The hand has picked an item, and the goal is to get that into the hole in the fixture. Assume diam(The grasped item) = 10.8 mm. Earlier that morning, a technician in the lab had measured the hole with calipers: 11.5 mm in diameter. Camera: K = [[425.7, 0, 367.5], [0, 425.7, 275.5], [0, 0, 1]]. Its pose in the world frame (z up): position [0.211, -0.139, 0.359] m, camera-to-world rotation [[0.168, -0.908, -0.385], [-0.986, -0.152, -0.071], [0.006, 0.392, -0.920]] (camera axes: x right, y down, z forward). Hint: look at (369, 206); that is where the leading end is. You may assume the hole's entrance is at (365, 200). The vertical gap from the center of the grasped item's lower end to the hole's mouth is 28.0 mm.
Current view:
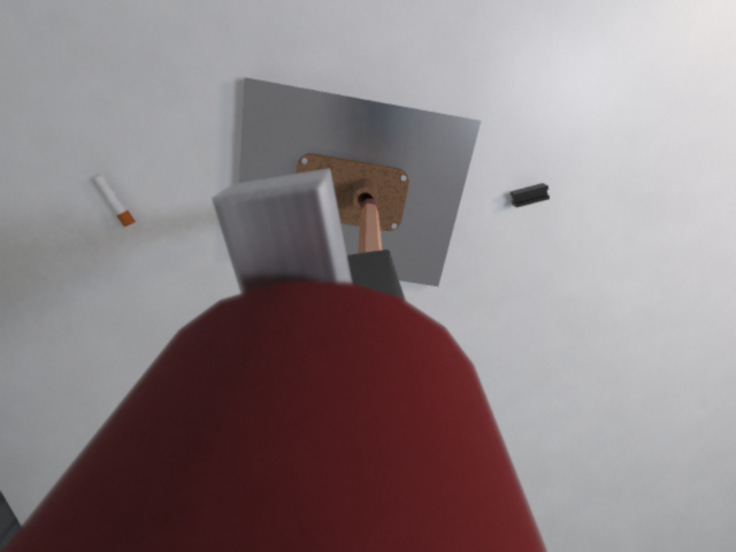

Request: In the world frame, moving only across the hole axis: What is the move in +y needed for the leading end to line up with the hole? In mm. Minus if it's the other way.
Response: 2.4
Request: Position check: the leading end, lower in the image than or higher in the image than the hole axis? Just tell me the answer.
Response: Higher
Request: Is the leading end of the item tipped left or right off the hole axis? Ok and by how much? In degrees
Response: Right, 0.5°
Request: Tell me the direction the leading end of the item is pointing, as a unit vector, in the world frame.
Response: [-0.05, -0.02, -1.00]
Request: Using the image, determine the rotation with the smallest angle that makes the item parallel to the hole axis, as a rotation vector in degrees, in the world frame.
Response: [1, -3, 0]
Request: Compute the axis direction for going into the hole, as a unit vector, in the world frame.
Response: [0.00, 0.00, -1.00]
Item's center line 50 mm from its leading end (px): (369, 224)
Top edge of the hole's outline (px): (365, 192)
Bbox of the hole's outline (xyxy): [357, 192, 373, 208]
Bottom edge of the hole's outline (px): (365, 208)
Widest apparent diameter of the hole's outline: 16 px
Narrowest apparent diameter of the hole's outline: 16 px
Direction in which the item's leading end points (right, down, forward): [0.00, -0.34, 0.94]
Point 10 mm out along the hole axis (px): (365, 203)
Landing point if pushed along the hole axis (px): (369, 197)
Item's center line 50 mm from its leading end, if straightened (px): (370, 228)
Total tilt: 3.1°
